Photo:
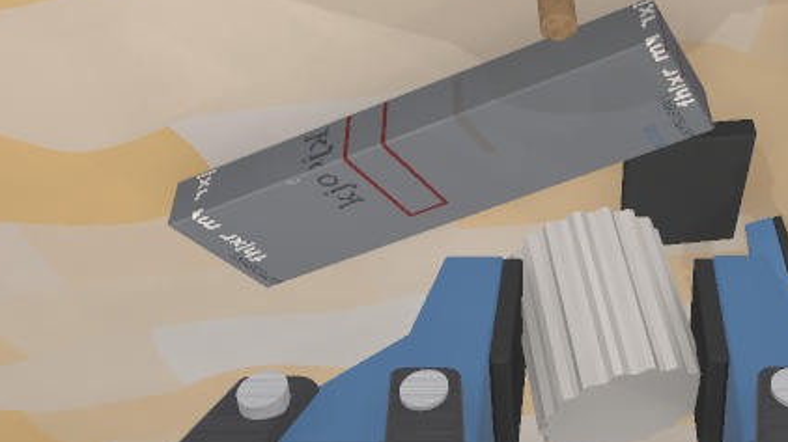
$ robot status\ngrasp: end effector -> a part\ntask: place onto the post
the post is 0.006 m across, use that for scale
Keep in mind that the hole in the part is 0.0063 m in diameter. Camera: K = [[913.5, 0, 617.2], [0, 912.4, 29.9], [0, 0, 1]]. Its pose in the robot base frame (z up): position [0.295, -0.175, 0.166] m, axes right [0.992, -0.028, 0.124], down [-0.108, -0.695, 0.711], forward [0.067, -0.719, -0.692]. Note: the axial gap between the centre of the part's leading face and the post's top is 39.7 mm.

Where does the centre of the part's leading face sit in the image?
(584, 254)

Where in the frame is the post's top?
(559, 33)

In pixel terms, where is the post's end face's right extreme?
(569, 32)

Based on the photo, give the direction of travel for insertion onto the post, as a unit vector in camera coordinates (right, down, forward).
[-0.12, -0.71, 0.69]

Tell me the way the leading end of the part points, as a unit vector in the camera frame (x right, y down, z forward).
[-0.25, -0.68, 0.69]

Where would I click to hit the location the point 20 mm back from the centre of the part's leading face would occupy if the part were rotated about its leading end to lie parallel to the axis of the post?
(601, 410)

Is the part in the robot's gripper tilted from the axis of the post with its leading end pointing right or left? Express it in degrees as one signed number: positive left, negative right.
7

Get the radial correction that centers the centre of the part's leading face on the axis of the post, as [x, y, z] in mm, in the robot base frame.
[0.0, -0.1, 0.0]

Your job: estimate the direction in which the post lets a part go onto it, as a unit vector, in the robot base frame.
[0.00, 0.00, -1.00]
